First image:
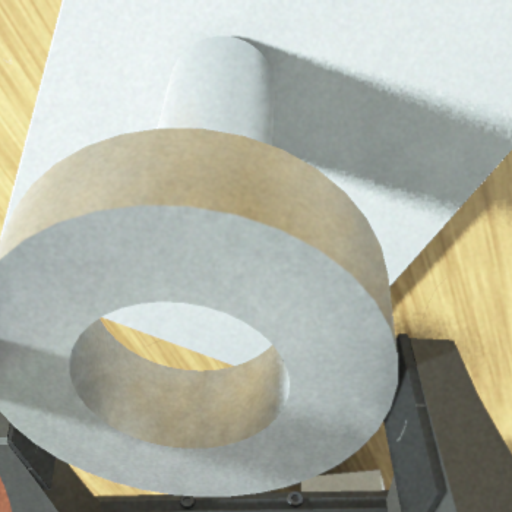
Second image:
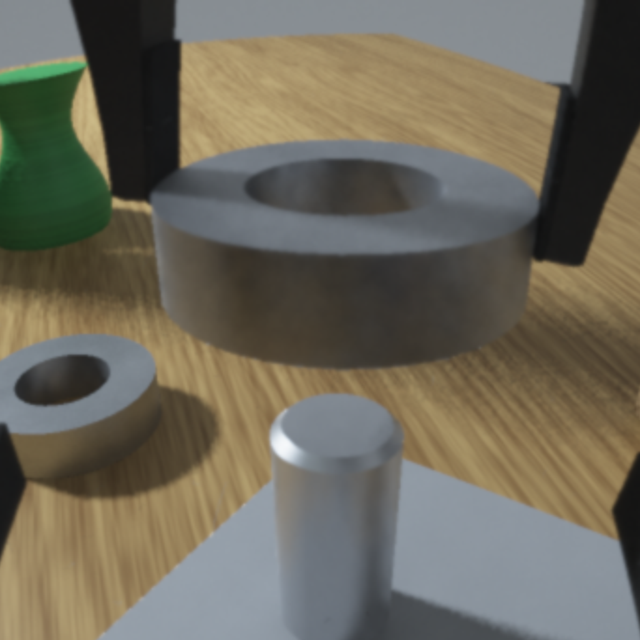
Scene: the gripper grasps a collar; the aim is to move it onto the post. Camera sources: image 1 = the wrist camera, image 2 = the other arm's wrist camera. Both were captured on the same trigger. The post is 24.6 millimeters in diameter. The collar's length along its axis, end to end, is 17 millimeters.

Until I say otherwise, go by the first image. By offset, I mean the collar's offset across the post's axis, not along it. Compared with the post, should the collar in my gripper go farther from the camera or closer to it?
It should go farther from the camera.

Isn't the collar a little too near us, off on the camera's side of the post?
Yes

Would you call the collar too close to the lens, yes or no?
Yes
